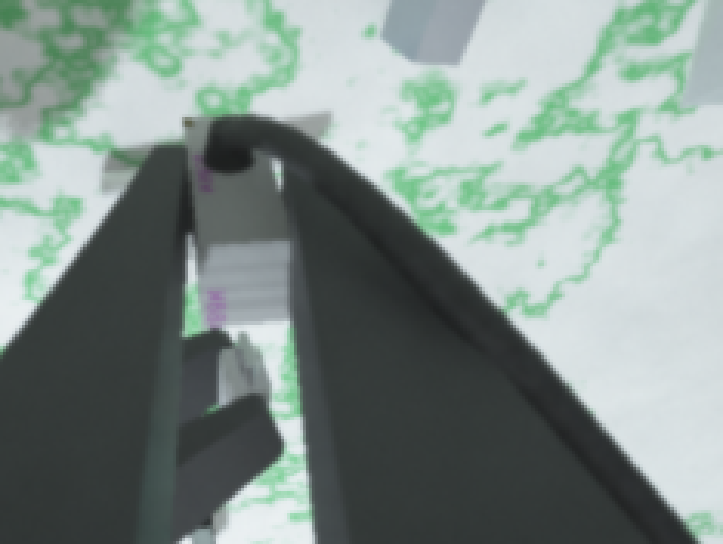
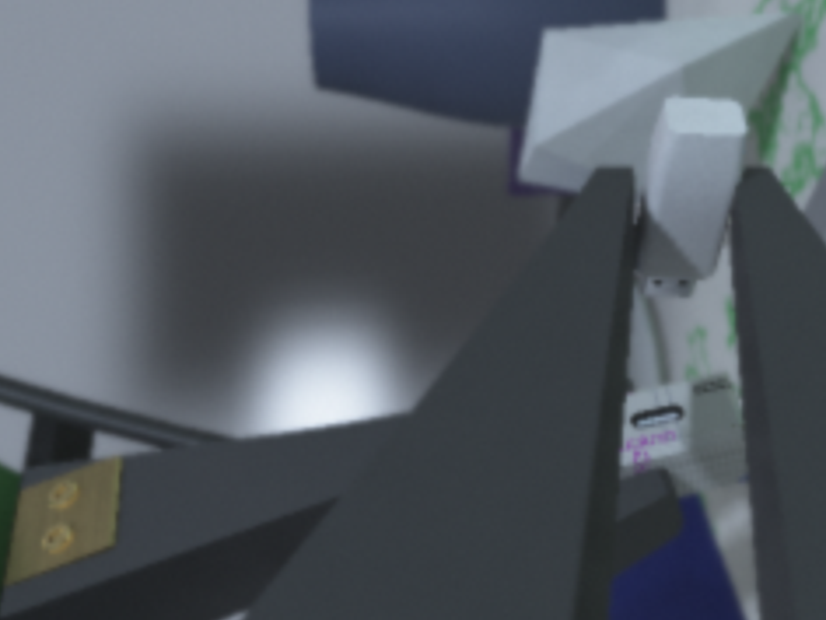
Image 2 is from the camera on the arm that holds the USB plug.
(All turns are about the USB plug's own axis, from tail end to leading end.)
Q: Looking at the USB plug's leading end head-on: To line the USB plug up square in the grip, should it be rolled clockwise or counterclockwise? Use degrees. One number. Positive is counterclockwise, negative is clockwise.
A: +6.3

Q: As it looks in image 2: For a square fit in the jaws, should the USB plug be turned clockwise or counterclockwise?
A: Clockwise

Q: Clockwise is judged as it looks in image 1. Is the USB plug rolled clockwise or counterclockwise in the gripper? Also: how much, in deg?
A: Clockwise, 6.3 deg
